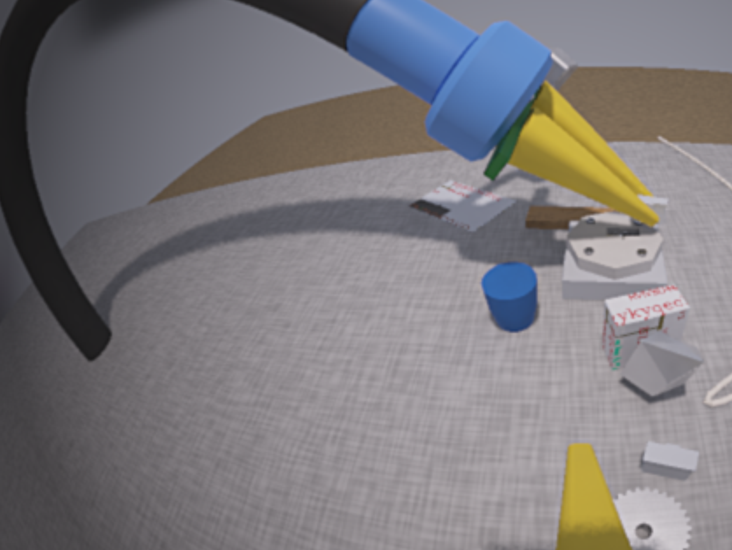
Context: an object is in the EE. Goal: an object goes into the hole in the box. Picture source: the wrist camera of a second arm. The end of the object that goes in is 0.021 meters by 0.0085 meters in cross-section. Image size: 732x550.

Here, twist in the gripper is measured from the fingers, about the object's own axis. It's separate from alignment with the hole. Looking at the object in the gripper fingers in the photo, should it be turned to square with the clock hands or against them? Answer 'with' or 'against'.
against
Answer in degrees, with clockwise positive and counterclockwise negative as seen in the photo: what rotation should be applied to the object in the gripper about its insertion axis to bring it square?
-12°
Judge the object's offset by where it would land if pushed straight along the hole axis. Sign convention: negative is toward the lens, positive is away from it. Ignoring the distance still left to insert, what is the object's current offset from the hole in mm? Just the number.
8.1
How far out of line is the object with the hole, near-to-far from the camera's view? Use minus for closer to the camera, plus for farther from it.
+8.1 mm
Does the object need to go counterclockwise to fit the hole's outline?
Yes
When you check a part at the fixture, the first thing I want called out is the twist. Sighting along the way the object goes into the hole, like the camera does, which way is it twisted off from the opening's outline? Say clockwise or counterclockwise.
clockwise
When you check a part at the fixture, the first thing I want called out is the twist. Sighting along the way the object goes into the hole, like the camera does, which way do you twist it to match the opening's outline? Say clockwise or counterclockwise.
counterclockwise
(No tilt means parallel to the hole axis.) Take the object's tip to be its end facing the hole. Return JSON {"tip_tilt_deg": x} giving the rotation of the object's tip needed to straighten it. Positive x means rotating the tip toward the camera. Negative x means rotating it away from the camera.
{"tip_tilt_deg": -6}
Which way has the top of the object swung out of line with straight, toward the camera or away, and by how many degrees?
Away from the camera, 6°
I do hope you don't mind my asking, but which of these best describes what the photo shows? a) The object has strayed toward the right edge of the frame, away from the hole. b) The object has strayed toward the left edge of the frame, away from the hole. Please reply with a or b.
a
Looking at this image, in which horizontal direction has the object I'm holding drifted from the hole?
To the right.
